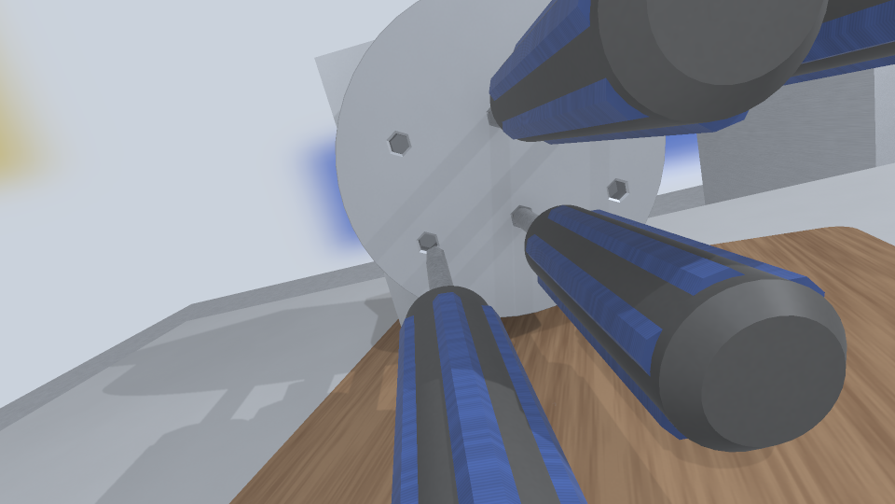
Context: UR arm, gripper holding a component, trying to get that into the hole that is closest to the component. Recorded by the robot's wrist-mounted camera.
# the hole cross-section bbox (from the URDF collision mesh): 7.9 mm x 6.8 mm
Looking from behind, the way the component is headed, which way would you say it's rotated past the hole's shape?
Clockwise.
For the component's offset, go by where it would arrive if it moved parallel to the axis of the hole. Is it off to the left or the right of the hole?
right
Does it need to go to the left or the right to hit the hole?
left
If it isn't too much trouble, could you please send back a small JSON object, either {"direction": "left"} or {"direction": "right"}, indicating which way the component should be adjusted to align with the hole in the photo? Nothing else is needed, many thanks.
{"direction": "left"}
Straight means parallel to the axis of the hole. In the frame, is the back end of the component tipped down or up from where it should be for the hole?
down
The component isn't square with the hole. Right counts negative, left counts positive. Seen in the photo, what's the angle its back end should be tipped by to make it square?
2°
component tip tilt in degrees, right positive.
-2
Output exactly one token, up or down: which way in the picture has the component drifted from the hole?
down
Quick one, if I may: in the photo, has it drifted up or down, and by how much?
Down, 2.6 mm
